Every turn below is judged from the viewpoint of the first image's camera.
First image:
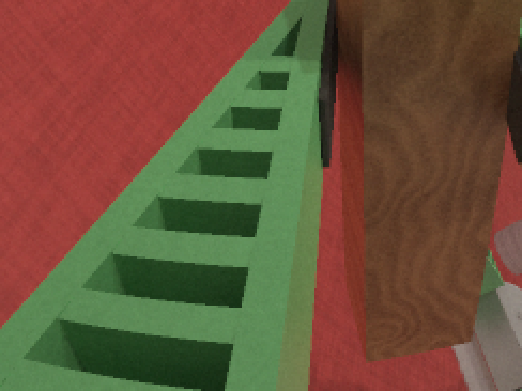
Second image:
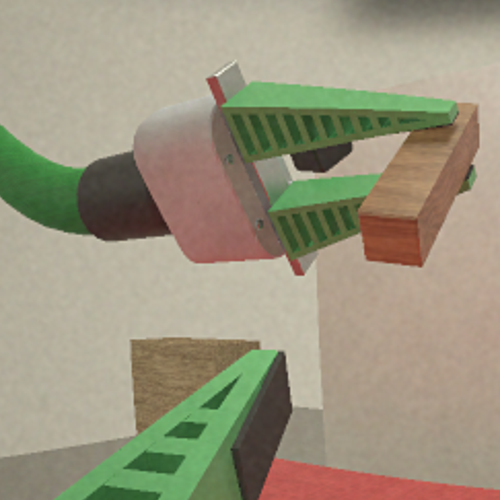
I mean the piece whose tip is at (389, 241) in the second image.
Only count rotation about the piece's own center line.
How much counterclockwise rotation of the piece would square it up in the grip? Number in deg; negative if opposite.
-12

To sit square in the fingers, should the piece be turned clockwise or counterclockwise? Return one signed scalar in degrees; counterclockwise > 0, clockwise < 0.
-12

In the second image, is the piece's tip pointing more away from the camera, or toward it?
toward
